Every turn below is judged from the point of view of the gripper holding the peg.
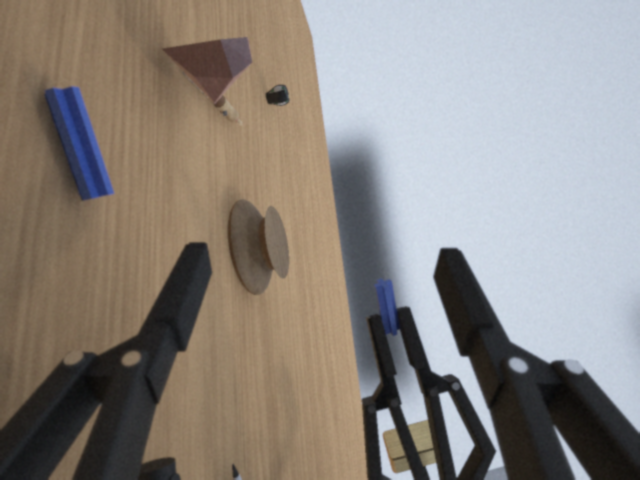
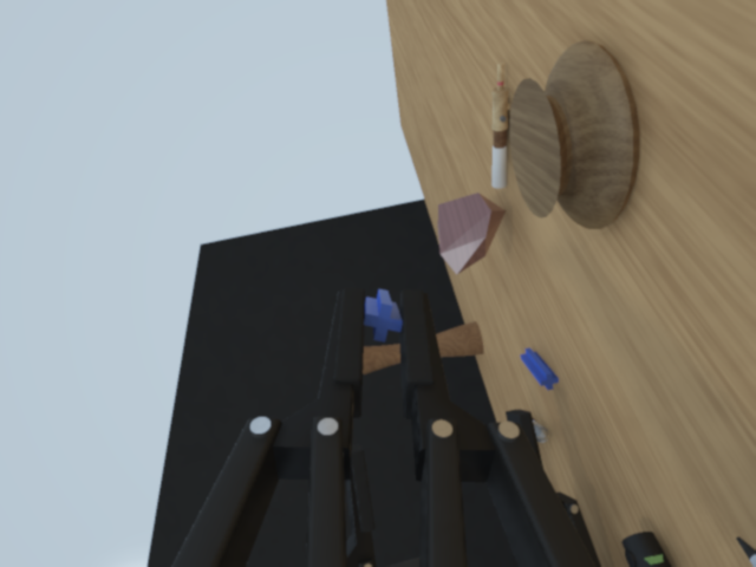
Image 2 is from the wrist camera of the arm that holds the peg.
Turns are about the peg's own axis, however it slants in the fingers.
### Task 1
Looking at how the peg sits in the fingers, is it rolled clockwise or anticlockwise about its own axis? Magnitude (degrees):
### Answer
10° clockwise
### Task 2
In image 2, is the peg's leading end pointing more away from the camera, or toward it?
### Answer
Away
